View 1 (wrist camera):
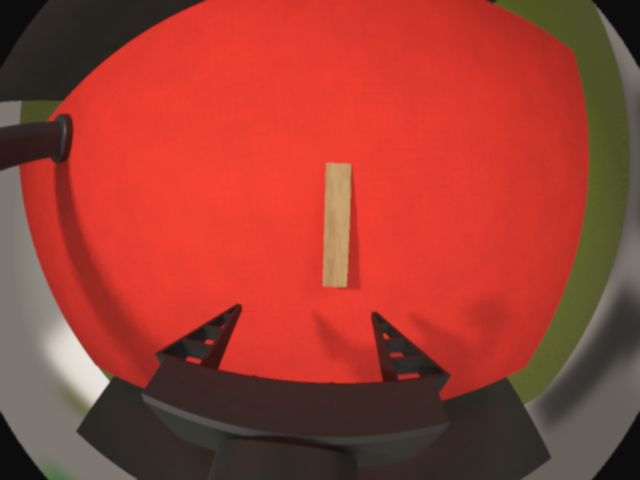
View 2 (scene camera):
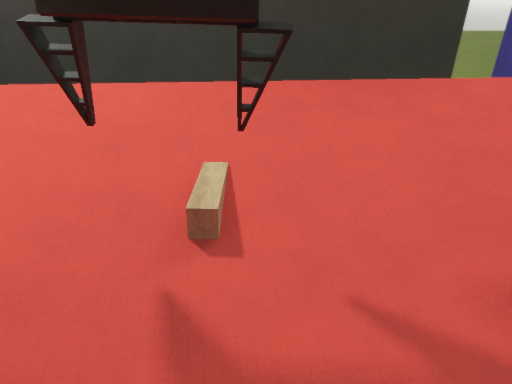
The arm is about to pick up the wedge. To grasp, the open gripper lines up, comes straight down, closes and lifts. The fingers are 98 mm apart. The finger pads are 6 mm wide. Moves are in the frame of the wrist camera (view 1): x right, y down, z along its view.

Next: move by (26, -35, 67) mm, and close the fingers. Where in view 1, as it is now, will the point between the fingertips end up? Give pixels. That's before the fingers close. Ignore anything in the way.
(334, 258)

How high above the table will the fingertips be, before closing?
10 mm

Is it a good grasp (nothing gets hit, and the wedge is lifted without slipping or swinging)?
Yes.
